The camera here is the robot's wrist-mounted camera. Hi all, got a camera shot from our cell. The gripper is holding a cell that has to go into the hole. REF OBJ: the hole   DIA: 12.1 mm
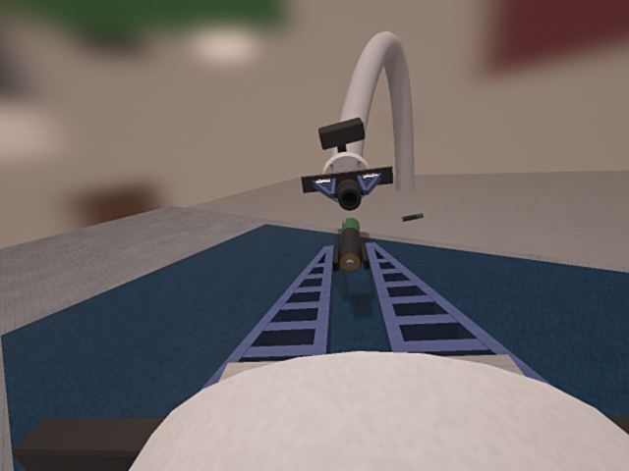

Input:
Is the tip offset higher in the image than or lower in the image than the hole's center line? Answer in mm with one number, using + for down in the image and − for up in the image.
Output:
2.0
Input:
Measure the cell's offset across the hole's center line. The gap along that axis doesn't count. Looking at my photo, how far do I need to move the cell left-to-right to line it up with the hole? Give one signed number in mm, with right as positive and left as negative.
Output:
+1.6 mm
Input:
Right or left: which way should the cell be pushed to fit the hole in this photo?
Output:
It should be pushed to the right.
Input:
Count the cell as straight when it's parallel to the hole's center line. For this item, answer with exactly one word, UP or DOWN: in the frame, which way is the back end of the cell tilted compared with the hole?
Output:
DOWN
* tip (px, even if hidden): (350, 225)
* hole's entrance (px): (349, 199)
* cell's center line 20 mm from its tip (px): (350, 239)
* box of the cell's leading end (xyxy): [342, 217, 359, 232]
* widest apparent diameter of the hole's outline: 15 px
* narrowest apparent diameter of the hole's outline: 14 px
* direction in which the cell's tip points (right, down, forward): [0.12, -0.42, 0.90]
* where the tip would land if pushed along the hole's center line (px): (347, 202)
